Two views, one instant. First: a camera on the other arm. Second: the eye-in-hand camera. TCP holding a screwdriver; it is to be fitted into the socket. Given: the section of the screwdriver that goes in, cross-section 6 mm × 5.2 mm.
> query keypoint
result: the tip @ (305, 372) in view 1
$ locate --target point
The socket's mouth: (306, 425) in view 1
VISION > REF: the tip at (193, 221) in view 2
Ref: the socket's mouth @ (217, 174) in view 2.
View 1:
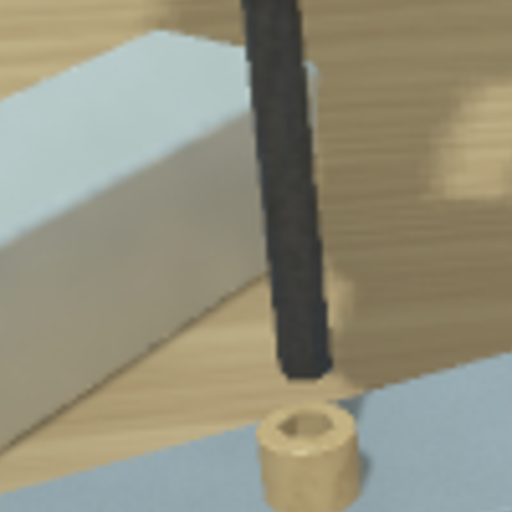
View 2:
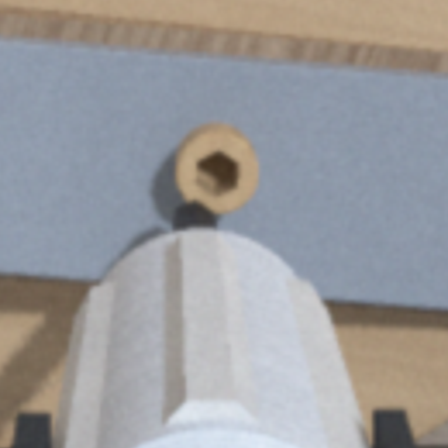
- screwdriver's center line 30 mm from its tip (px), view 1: (281, 117)
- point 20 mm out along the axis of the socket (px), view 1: (288, 257)
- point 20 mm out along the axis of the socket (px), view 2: (223, 205)
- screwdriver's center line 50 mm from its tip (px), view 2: (200, 327)
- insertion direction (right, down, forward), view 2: [-0.01, -0.14, 0.99]
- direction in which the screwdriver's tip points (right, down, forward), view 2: [0.00, -0.14, 0.99]
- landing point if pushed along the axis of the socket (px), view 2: (192, 216)
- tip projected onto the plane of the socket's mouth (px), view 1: (308, 396)
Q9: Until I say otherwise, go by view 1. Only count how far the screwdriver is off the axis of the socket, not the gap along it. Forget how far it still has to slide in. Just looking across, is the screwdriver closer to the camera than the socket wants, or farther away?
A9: farther away
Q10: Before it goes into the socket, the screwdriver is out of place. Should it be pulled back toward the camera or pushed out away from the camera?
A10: Pulled back
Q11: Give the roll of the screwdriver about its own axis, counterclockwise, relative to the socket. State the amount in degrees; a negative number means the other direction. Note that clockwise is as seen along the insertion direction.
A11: -1
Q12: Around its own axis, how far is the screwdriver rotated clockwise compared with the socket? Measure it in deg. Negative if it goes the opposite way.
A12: +1
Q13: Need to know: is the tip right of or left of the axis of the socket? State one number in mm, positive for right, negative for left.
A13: +0.6
